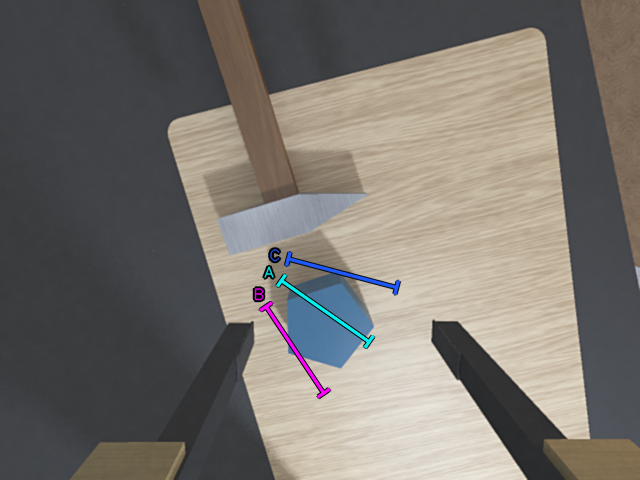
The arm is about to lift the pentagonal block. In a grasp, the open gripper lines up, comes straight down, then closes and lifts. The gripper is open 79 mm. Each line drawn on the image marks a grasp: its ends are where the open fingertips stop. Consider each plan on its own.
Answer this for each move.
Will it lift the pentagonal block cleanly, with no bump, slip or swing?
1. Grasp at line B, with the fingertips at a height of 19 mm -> No.
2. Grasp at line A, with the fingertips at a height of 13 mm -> Yes.
